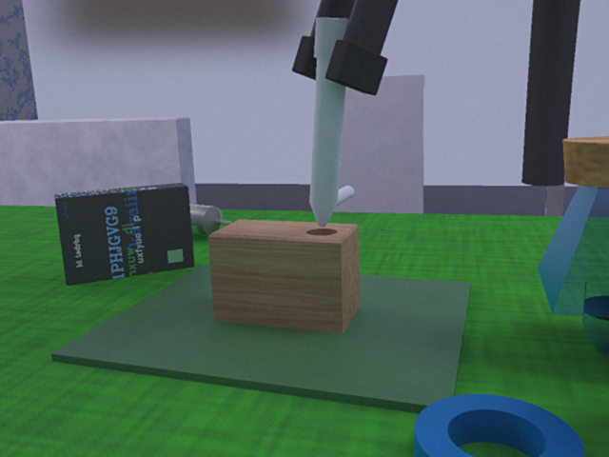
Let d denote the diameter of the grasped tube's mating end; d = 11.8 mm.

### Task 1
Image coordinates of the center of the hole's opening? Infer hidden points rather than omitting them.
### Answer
[321, 232]
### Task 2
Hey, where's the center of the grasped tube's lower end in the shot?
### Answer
[322, 226]
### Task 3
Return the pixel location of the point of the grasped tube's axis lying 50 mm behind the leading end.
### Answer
[329, 107]
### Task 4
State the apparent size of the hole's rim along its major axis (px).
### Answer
31 px
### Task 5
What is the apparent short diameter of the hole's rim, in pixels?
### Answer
7 px
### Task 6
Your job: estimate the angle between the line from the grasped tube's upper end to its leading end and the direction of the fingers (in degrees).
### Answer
18 deg
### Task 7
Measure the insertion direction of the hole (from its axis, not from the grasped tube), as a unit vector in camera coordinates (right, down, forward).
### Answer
[0.03, 0.97, 0.23]
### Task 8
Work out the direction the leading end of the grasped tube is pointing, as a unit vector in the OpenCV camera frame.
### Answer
[-0.05, 0.93, 0.36]
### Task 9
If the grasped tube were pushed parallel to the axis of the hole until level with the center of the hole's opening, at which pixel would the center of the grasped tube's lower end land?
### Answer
[322, 230]
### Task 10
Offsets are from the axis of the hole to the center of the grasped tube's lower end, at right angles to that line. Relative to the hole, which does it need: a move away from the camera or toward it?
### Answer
toward
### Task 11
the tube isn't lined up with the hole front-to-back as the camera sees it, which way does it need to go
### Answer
forward, toward the camera
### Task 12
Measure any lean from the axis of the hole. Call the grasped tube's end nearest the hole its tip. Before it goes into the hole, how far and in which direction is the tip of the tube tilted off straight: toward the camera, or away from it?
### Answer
8° away from the camera
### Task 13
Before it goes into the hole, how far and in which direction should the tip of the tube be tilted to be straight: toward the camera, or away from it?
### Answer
8° toward the camera
